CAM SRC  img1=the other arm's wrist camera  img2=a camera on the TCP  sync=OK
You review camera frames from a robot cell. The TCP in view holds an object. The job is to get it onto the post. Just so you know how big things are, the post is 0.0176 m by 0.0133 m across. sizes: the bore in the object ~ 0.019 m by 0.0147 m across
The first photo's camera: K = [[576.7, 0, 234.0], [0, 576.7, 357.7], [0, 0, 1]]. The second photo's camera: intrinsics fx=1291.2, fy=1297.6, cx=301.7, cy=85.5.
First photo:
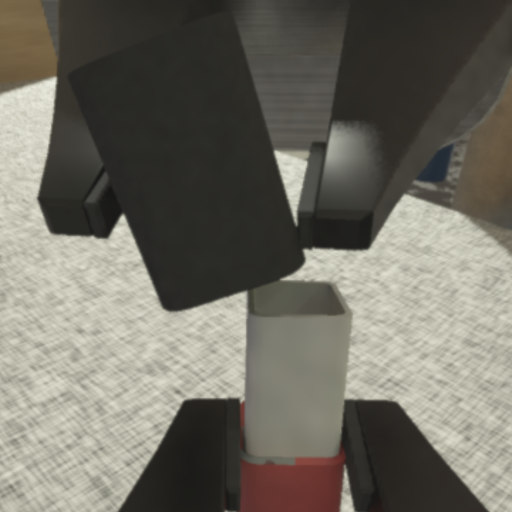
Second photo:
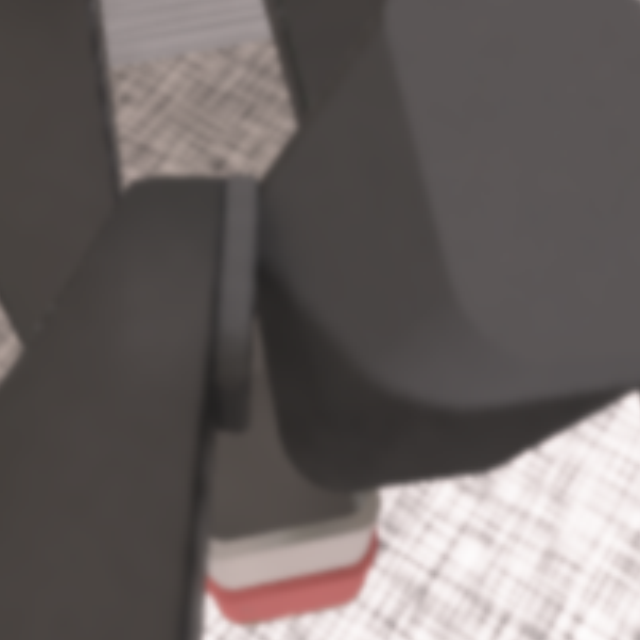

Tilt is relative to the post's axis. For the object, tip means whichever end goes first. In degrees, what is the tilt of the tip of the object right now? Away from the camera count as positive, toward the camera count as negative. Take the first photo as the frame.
+2°

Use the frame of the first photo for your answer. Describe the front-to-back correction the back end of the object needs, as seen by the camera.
Leaning away from the camera

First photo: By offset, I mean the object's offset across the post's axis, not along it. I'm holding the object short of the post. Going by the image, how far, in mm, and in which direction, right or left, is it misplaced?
8.4 mm, left

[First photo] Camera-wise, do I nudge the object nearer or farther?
farther

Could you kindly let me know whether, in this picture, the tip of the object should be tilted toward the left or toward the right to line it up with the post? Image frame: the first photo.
The tip should be tilted toward the left.

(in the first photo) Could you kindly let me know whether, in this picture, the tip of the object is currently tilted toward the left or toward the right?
The tip is tilted toward the right.
